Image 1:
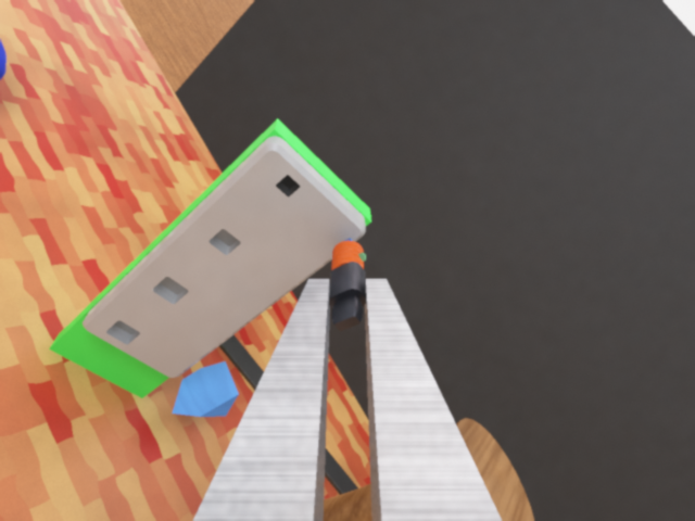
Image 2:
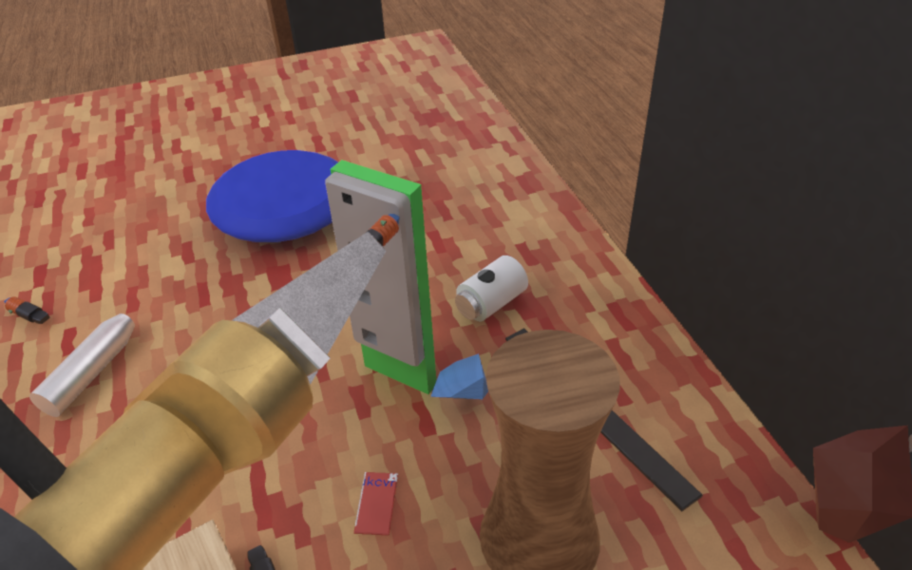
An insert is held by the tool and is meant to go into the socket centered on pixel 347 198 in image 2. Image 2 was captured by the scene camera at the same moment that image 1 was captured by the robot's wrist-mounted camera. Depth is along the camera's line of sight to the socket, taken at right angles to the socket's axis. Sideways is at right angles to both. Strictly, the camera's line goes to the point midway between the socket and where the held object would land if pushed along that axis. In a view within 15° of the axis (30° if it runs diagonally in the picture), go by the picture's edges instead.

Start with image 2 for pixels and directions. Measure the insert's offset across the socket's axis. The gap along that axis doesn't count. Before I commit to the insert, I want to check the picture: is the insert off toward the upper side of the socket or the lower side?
It's off toward the lower side in the picture.

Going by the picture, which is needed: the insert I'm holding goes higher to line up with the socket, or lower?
higher

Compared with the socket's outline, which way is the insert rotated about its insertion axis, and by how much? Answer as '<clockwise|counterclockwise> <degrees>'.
clockwise 12

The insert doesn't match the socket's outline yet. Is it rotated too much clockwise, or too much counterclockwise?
It's rotated too much clockwise.

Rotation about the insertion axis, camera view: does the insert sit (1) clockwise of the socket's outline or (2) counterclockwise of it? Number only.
1

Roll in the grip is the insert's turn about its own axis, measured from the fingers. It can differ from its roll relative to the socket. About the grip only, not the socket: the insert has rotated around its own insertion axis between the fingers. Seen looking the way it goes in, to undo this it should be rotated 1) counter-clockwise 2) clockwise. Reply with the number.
2

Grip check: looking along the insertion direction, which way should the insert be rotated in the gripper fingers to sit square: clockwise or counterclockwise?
Clockwise

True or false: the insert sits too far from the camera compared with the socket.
False

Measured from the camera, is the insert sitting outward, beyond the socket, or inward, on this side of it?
Inward
